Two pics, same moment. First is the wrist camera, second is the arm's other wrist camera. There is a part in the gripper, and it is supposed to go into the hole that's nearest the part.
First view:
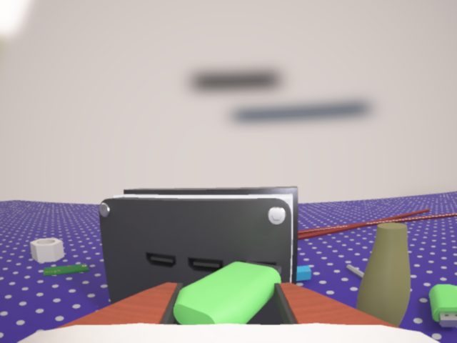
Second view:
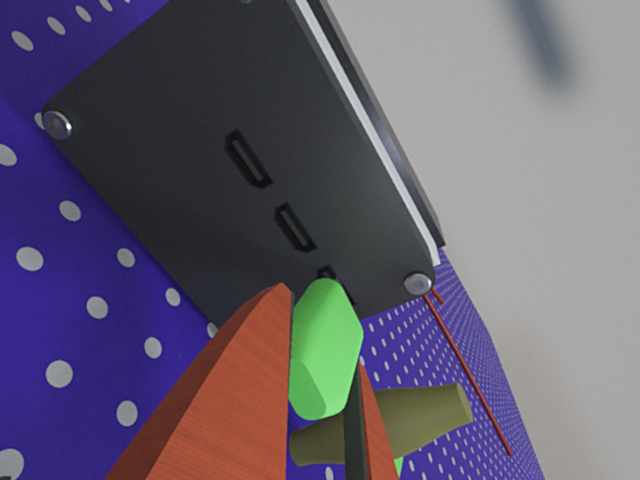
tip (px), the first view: (263, 269)
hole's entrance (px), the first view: (256, 268)
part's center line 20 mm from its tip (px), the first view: (238, 288)
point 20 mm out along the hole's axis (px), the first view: (247, 291)
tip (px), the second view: (341, 300)
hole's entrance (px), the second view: (334, 288)
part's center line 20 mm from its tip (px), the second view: (326, 333)
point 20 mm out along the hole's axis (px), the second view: (327, 339)
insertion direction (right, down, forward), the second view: [0.11, -0.50, 0.86]
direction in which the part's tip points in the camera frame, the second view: [0.22, -0.25, 0.94]
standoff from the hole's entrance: 2.1 mm
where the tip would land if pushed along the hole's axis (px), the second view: (341, 295)
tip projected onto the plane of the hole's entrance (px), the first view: (264, 267)
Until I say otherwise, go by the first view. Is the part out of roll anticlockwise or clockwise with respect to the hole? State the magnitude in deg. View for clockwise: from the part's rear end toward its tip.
2° clockwise
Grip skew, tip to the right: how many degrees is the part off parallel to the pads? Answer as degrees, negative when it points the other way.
31
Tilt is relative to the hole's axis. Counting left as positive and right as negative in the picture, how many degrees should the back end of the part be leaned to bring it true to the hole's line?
-16°
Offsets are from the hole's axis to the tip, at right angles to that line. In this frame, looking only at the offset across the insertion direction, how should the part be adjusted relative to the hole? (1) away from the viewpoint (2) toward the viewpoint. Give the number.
1
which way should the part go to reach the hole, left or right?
left
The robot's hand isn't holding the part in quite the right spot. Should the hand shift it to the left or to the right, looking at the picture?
It should shift it to the left.
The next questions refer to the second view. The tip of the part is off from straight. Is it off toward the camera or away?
away
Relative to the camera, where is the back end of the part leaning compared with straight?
Toward the camera
